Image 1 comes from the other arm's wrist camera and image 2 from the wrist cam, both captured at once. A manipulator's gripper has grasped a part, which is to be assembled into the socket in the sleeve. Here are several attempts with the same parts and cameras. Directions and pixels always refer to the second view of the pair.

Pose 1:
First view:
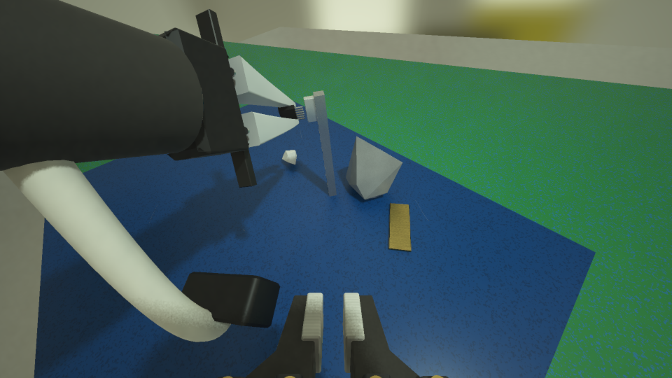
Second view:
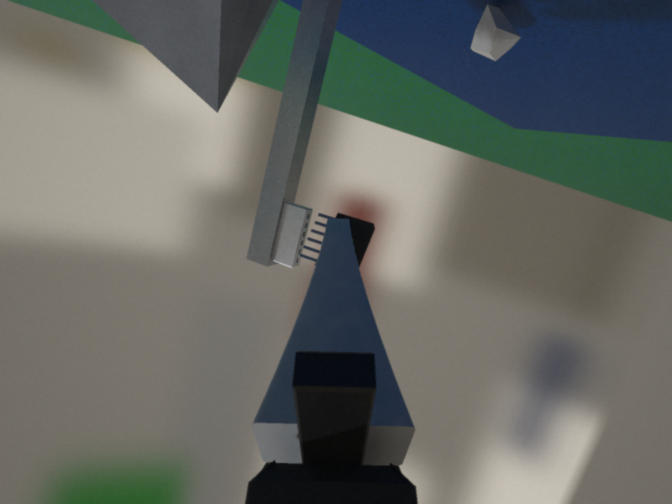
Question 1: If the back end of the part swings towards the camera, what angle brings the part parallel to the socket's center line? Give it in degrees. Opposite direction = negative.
0

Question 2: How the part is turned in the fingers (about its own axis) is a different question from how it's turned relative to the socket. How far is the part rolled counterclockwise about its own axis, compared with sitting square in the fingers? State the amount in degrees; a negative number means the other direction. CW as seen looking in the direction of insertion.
+28

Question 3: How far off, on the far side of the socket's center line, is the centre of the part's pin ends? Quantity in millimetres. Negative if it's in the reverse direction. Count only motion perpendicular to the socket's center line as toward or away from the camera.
-0.6

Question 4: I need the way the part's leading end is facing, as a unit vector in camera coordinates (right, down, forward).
[-0.90, -0.31, 0.30]

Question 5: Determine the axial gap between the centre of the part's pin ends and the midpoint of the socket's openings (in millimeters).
2.2

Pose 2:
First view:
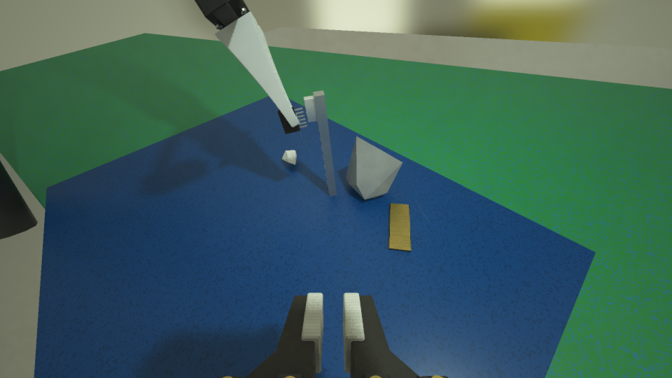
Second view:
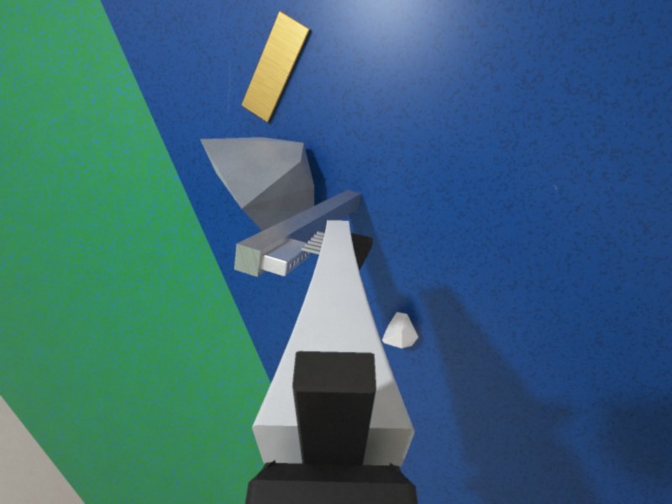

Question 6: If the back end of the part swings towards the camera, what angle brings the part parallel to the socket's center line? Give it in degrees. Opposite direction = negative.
+3

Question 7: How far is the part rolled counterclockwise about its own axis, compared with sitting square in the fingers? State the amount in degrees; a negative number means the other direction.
-21

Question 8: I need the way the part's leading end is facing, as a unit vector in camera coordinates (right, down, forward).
[-0.96, -0.22, 0.19]

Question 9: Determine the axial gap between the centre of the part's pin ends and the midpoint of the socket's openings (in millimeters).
1.9

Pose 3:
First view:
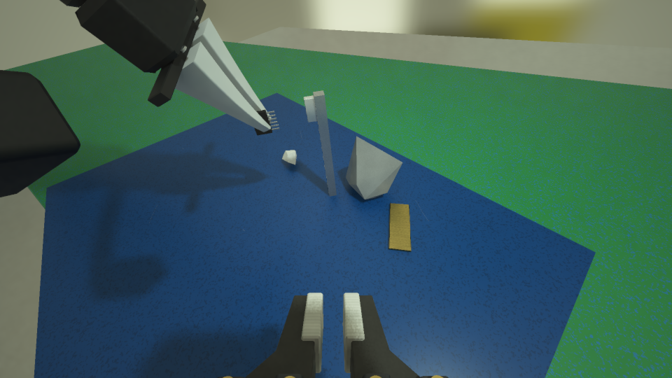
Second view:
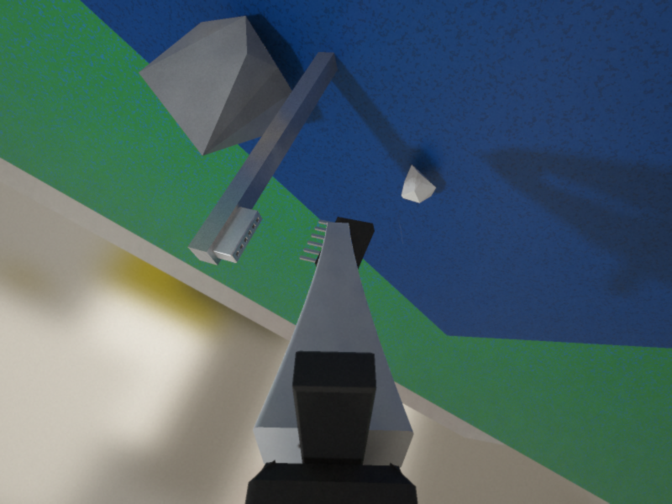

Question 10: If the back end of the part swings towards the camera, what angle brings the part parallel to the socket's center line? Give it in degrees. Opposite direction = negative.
-1

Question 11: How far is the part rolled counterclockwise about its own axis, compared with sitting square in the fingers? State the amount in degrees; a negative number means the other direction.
+15

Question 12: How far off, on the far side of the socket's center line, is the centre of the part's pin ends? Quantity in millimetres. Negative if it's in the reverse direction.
-1.7

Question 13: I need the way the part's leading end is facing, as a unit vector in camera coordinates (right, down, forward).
[-0.90, -0.21, 0.38]

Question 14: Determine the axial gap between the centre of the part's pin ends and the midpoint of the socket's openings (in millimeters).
28.4

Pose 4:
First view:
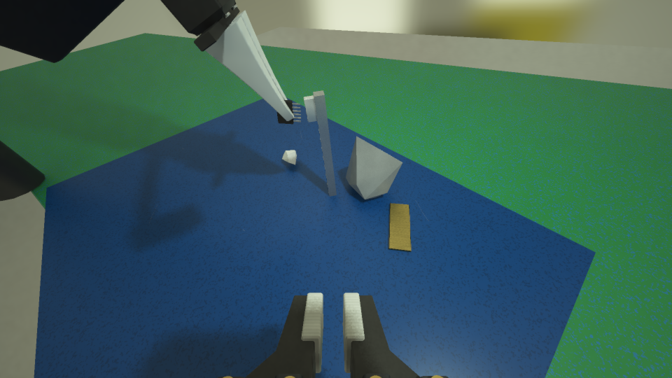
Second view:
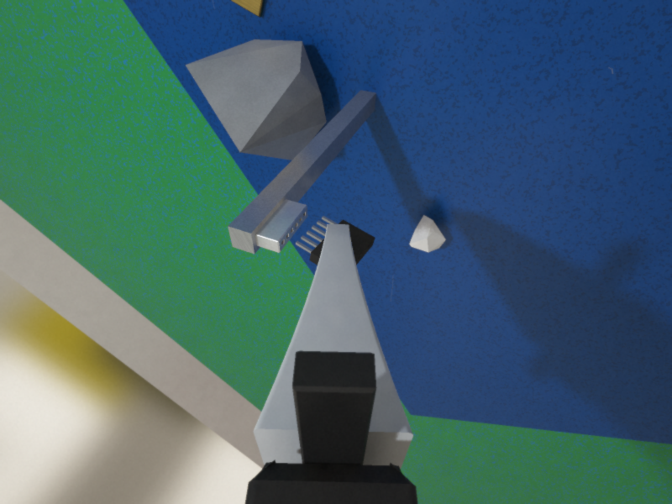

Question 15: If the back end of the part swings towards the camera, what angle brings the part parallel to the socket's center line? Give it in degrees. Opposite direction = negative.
+1

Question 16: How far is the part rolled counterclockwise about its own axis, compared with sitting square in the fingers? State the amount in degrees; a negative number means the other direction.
-1

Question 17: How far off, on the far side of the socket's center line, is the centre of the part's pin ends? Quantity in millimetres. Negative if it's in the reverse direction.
+2.2

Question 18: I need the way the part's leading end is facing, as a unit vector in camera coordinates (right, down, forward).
[-0.84, -0.49, 0.24]

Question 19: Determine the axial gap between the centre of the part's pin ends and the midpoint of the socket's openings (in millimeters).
5.4
